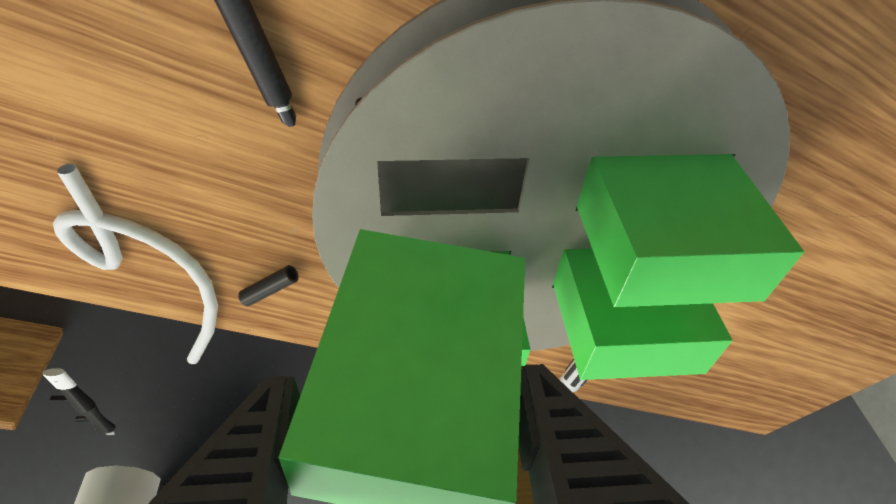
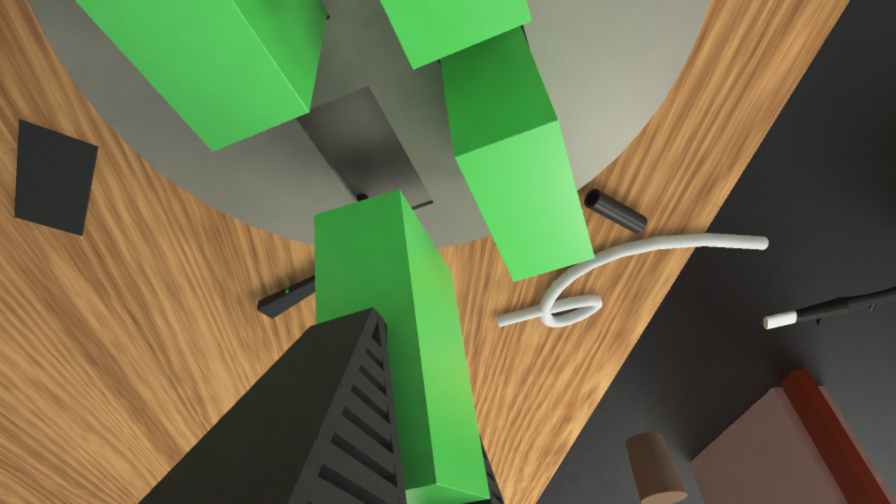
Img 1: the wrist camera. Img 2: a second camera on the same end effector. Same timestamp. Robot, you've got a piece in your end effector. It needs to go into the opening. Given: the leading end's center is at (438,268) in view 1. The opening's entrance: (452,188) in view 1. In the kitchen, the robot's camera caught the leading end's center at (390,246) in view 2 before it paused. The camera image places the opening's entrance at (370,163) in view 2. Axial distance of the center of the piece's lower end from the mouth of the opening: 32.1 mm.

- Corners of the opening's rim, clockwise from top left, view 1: (377,161), (529,158), (519,212), (381,216)
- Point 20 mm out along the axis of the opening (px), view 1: (457,230)
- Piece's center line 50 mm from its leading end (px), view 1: (407,428)
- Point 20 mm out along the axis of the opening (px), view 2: (368,206)
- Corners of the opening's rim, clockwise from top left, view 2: (293,116), (368,85), (434,203), (371,224)
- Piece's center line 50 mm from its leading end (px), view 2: (410,427)
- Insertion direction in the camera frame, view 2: [-0.07, -0.73, 0.68]
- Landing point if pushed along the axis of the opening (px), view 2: (390,174)
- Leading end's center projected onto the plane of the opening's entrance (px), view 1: (431,197)
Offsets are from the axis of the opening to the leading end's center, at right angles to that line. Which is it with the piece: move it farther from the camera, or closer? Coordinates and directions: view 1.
Move it closer to the camera, 3.0 mm.
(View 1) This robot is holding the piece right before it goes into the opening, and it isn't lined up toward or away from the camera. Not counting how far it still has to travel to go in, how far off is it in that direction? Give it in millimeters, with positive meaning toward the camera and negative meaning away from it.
-3.0 mm
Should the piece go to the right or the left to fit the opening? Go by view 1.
It should go to the right.
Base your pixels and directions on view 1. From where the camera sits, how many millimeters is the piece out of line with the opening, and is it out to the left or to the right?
7.2 mm, to the left
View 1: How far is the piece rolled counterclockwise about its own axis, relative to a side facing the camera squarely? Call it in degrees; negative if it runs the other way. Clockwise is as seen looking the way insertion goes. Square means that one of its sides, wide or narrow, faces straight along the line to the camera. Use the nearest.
+1
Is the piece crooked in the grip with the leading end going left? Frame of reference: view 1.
No
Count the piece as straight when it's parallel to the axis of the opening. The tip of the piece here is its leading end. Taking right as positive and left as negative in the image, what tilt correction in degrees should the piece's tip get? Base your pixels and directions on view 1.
-12°
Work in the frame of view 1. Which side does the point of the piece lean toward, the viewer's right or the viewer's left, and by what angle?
The viewer's right, 12°
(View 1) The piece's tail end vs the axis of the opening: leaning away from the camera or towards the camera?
Towards
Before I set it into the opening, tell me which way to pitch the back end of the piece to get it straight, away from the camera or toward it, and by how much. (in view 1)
Away from the camera by 2°
